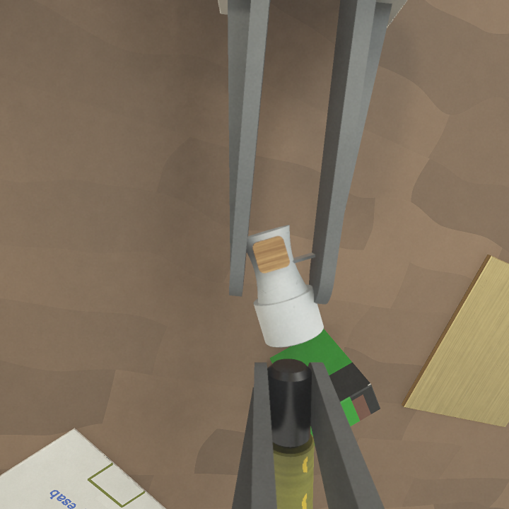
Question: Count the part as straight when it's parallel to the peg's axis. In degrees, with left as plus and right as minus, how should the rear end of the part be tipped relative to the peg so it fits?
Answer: -17°
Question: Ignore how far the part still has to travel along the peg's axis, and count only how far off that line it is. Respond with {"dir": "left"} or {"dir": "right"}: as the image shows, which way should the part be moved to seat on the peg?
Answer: {"dir": "left"}
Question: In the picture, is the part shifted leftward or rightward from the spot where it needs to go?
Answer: It's shifted rightward.
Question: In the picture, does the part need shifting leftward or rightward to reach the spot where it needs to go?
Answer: It needs shifting leftward.
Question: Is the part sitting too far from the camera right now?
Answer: Yes
